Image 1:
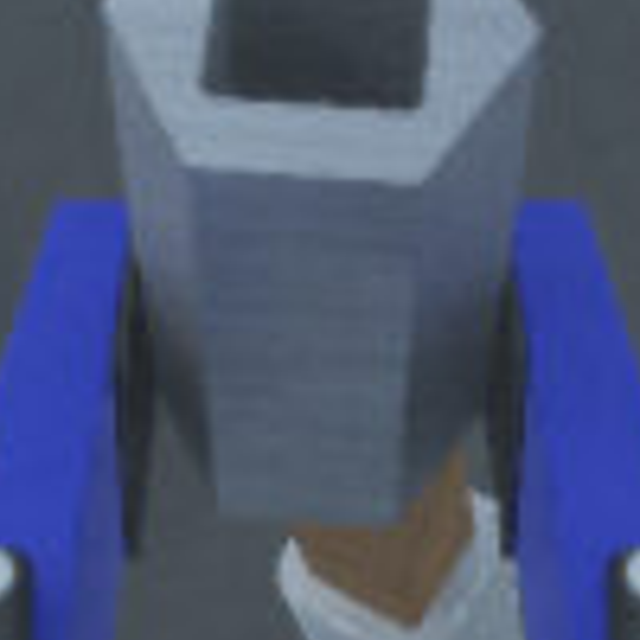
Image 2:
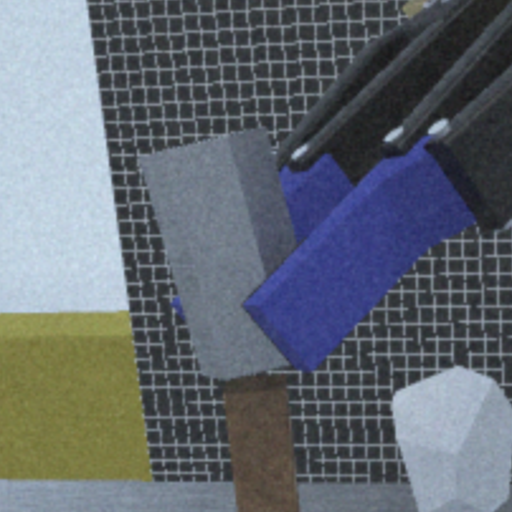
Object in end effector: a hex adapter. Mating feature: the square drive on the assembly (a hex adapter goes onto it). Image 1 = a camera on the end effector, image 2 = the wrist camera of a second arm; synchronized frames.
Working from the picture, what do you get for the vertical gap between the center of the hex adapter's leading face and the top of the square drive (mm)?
4.7 mm
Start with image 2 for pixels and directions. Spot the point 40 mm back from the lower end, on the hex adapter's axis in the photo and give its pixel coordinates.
[210, 173]
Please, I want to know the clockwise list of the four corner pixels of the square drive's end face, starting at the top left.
[227, 378], [286, 373], [284, 389], [222, 394]
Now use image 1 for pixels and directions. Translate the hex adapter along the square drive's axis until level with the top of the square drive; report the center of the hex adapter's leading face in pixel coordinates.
[327, 413]
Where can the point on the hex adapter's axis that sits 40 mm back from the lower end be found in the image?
[319, 82]
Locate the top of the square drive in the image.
[342, 393]
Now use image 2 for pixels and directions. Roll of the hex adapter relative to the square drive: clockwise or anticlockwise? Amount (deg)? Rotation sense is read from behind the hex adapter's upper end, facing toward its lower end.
Anticlockwise, 28 degrees
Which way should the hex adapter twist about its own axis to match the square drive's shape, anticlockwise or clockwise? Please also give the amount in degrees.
Clockwise, 28 degrees
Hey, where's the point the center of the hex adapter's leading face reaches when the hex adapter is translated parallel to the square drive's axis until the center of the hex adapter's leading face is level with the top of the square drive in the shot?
[265, 383]
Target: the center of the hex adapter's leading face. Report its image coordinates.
[263, 361]
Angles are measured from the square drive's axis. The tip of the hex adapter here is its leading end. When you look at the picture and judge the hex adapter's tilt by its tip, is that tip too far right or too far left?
The tip is too far right.
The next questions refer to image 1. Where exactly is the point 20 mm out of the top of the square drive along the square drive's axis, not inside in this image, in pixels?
[310, 290]
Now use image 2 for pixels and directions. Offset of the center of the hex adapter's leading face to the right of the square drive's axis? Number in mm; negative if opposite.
2.1
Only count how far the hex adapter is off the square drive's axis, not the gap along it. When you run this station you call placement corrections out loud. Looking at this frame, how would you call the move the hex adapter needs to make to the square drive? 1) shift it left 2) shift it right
1
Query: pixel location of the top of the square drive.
[255, 383]
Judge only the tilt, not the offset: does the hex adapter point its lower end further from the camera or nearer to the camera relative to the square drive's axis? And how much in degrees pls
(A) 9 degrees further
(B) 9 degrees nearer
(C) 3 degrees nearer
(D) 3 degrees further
C
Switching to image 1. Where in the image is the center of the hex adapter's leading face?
[319, 392]
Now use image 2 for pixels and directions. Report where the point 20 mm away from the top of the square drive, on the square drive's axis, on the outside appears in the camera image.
[245, 290]
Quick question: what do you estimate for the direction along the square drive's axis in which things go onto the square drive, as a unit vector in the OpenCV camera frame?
[0.07, 0.95, 0.30]
